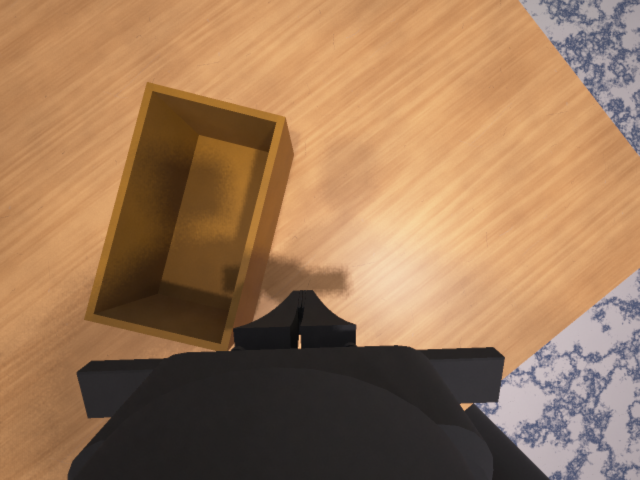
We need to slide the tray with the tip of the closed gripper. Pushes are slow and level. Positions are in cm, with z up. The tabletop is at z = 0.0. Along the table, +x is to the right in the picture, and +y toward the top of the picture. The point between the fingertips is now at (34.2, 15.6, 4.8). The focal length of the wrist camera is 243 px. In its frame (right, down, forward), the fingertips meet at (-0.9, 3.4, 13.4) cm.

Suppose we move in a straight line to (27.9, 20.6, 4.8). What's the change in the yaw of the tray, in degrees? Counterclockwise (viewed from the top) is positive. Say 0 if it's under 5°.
0
